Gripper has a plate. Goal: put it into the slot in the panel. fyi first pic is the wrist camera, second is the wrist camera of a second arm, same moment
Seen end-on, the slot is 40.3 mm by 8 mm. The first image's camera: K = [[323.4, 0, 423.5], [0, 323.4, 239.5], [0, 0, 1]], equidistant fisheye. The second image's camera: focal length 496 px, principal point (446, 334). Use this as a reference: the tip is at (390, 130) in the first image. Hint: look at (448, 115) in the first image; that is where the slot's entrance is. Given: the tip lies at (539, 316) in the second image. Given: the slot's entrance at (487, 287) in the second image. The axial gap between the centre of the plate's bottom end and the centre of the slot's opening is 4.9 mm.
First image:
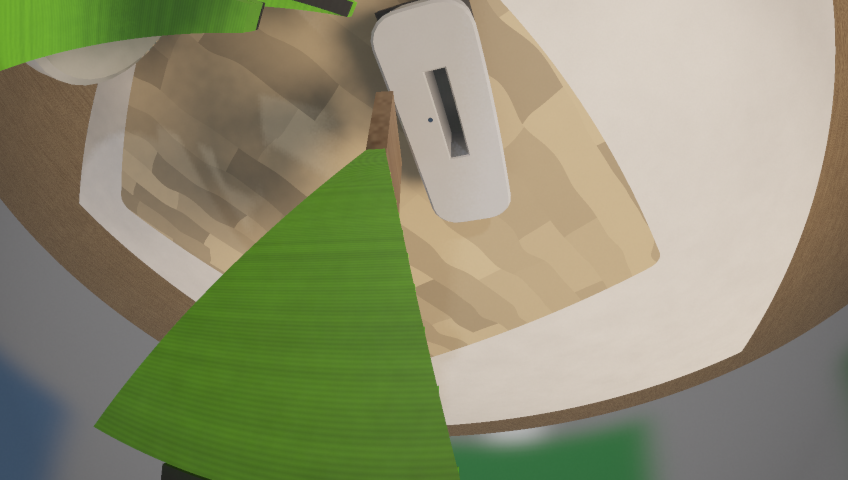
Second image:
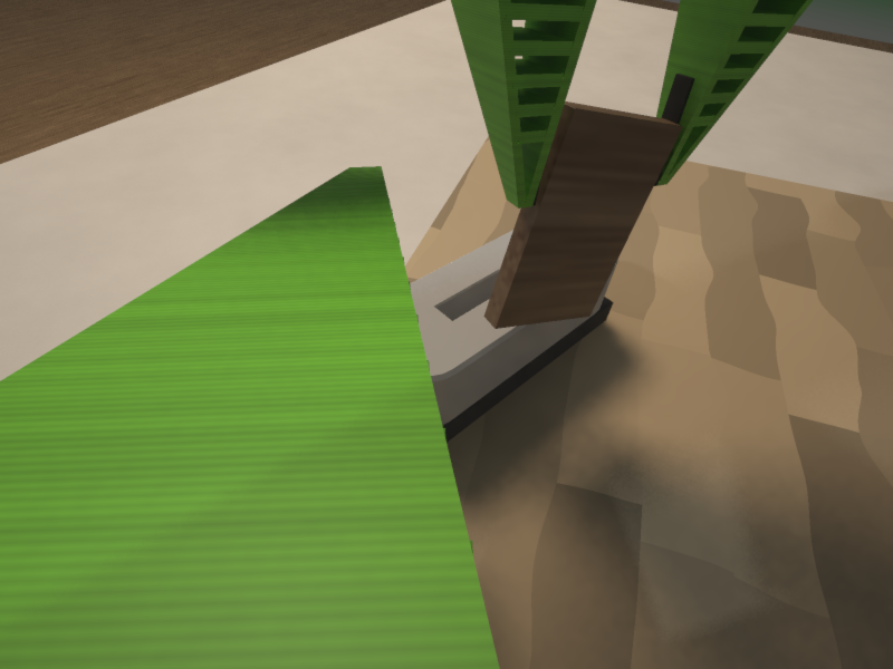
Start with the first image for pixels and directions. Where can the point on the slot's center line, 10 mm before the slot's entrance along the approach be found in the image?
(447, 126)
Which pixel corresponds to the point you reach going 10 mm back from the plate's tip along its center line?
(388, 147)
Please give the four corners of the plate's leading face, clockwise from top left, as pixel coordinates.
(376, 91), (393, 90), (401, 162), (387, 162)
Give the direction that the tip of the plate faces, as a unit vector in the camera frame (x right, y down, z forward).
[0.00, -0.87, 0.50]
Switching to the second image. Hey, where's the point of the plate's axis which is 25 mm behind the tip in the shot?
(569, 245)
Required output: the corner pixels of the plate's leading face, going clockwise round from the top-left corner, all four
(483, 316), (577, 306), (589, 316), (494, 329)
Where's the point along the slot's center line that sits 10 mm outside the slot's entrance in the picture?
(491, 264)
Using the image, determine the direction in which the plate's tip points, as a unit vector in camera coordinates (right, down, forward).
[-0.24, 0.79, 0.56]
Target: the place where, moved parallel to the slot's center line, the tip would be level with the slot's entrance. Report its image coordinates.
(536, 327)
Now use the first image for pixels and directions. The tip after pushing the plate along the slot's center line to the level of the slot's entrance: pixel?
(392, 125)
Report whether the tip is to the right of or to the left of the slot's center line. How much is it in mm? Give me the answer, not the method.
21.5 mm left
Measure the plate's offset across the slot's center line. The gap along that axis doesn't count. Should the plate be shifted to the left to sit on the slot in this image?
No
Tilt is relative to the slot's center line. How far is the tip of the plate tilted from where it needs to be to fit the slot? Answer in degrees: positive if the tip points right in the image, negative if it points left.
-7°
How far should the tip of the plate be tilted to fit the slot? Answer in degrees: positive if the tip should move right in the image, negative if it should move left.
+7°
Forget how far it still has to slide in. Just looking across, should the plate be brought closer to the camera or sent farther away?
closer
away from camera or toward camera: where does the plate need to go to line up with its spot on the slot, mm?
toward camera, 9.6 mm
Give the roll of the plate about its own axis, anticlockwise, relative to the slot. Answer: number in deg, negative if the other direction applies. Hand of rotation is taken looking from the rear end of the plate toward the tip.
-15
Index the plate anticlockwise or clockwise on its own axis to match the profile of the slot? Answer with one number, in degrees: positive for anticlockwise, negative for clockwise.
15
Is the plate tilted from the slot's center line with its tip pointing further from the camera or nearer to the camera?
nearer
